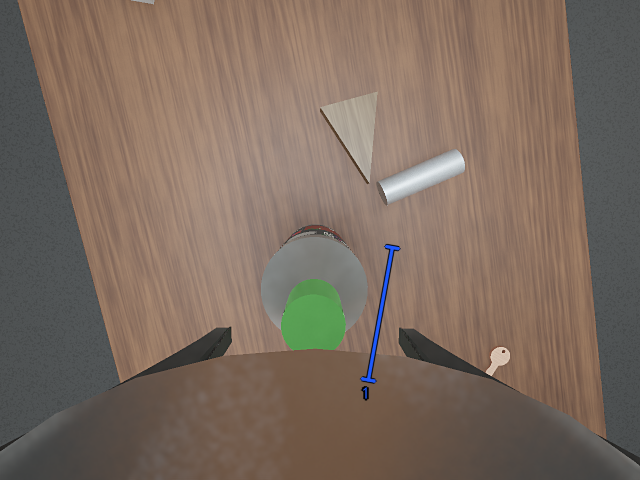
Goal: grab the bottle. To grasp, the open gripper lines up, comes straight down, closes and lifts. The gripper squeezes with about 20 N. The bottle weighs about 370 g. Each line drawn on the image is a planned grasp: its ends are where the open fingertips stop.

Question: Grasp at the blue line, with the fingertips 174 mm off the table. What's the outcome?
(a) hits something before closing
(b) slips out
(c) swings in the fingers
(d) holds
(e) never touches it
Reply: e
